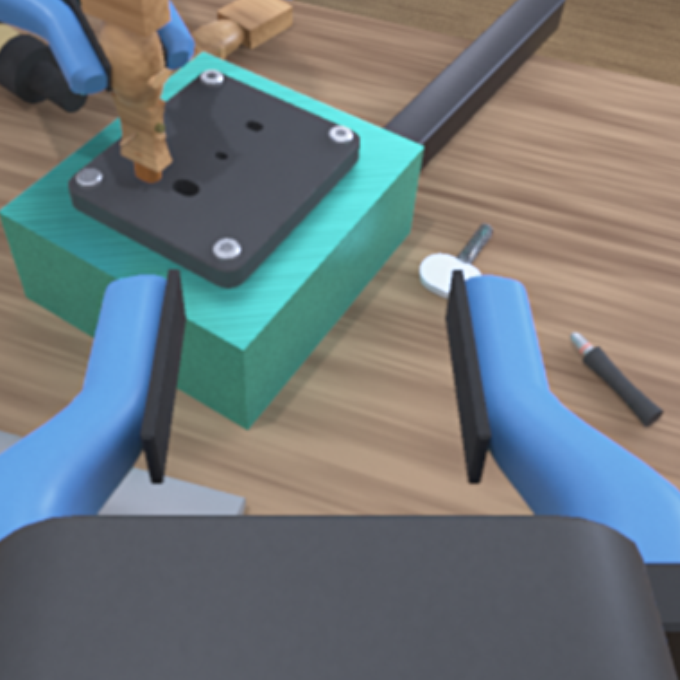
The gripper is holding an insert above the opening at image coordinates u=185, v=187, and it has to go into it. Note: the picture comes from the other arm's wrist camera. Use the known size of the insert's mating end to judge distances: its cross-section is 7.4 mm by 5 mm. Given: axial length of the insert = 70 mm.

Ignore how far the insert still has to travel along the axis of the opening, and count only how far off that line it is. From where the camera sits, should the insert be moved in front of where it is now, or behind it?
in front

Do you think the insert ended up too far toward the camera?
No
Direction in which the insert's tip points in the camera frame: [-0.03, 0.70, 0.72]

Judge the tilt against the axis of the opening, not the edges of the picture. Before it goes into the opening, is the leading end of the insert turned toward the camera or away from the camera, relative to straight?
toward

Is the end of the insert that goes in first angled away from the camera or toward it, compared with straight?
toward
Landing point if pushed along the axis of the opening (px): (149, 181)
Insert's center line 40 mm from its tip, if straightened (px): (130, 47)
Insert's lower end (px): (148, 175)

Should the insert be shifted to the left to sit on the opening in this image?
No

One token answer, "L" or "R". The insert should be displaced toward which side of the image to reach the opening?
R

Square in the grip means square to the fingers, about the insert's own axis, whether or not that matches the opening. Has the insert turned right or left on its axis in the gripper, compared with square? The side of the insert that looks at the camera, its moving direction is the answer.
Right
